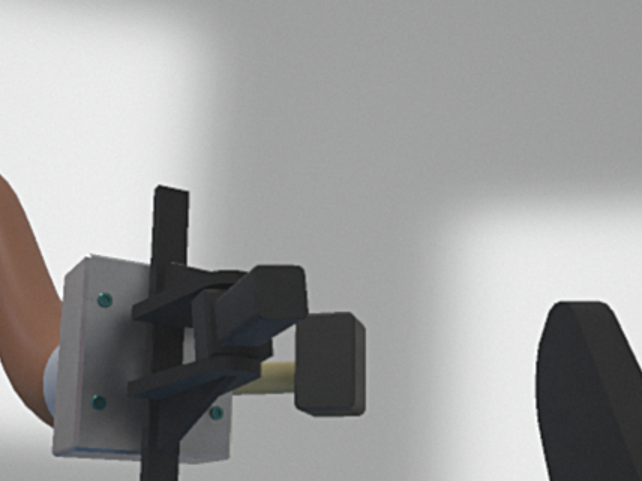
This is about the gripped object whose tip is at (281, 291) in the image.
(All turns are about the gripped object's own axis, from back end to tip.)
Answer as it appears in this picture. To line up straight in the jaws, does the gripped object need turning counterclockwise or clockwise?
Clockwise
